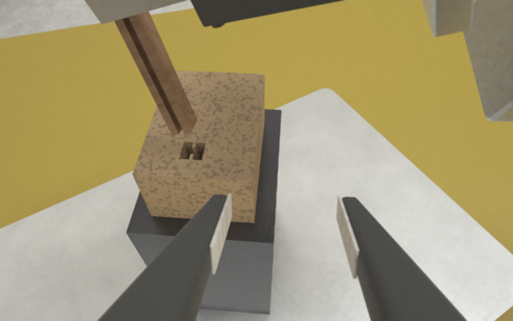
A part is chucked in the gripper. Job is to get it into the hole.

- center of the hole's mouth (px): (192, 150)
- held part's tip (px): (184, 127)
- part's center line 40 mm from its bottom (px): (143, 40)
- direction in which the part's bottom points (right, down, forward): [0.28, 0.77, 0.57]
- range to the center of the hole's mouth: 17.7 cm
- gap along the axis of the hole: 15 mm
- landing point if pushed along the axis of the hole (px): (190, 150)
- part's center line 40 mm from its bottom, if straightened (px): (166, 49)

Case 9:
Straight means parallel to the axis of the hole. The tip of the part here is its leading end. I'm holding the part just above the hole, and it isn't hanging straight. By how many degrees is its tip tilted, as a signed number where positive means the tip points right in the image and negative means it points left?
10.9°

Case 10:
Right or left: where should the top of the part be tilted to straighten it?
right

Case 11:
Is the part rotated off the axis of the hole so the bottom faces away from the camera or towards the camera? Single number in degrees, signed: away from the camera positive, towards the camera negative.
-18.5

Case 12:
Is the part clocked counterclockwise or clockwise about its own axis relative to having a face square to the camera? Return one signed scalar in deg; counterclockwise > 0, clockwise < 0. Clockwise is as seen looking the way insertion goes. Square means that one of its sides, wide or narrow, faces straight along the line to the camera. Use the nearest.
-30.2
